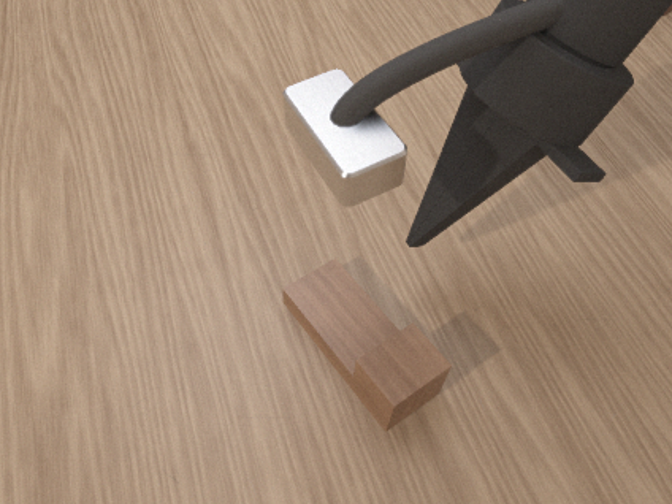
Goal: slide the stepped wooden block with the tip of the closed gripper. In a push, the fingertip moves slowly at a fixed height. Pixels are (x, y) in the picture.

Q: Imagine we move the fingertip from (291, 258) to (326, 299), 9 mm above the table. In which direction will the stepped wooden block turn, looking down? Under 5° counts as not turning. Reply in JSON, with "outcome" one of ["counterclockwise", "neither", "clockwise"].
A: {"outcome": "neither"}
